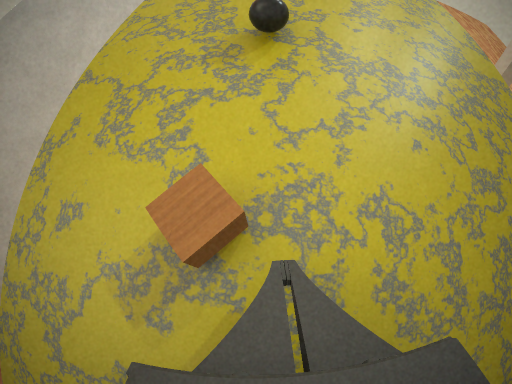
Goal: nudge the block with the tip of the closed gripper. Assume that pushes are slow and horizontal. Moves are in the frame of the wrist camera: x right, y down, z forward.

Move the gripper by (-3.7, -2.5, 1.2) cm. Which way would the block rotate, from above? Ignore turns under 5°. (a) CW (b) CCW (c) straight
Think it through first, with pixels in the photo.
The push goes from (283, 263) to (218, 216).
In the photo, it goes mostly left.
The center of mass is at (198, 217).
The push's line passes above the center of mass.
Pushing left, above the center of mass, turns it counterclockwise.
Answer: b

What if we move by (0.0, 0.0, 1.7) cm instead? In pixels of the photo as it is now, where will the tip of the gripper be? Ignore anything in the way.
(280, 254)
